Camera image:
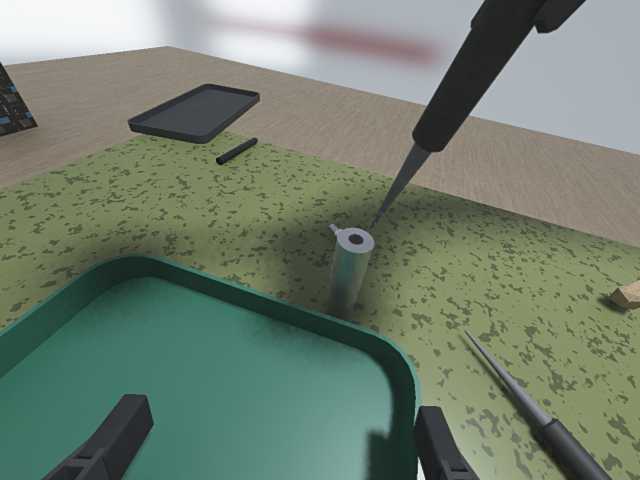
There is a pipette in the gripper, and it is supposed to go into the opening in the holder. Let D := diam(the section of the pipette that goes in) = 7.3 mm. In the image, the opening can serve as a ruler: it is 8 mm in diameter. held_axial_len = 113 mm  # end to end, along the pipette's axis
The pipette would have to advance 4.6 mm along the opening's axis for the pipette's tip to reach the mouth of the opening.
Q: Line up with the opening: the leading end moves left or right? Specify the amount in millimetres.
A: Left, 5.6 mm
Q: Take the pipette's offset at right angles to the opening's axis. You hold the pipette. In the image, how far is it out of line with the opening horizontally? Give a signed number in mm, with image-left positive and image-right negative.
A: -5.6 mm
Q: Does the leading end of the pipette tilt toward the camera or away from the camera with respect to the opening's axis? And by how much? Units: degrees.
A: Away, 14 deg
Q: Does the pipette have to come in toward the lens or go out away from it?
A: in
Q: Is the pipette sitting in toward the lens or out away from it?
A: out
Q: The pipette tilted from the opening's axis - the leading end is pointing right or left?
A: Left
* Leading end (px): (370, 228)
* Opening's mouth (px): (356, 239)
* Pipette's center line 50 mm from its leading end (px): (420, 151)
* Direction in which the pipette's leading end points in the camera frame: [-0.23, 0.50, 0.84]
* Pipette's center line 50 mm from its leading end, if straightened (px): (399, 129)
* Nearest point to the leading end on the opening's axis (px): (357, 232)
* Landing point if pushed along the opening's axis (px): (368, 235)
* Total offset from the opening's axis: 8.0 mm
